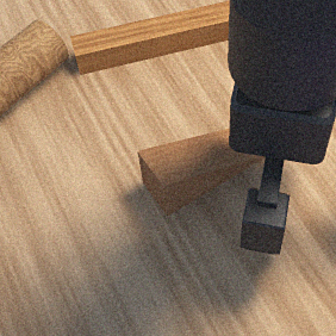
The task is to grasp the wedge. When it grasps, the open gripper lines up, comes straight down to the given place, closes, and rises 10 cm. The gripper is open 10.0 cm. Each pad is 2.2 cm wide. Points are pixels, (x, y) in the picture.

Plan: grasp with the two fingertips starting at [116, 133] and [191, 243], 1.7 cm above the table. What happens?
It's held firmly, and lifts cleanly.
